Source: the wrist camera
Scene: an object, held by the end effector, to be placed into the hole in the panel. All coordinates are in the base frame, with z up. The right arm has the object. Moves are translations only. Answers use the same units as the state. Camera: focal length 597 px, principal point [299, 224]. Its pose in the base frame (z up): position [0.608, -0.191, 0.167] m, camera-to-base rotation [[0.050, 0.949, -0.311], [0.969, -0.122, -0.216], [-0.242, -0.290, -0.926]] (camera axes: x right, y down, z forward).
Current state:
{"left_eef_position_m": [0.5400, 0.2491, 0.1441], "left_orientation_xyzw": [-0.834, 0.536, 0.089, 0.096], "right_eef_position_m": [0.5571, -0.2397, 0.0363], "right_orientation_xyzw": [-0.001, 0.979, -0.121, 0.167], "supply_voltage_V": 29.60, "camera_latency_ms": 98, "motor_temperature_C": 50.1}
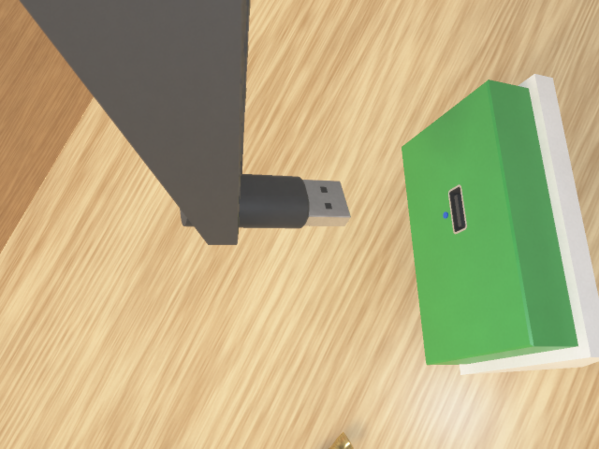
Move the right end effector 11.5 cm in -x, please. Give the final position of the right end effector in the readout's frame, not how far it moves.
[0.4421, -0.2397, 0.0363]
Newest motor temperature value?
50.1 C
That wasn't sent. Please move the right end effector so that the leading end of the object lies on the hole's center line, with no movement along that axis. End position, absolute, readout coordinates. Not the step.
[0.5552, -0.2397, 0.0363]
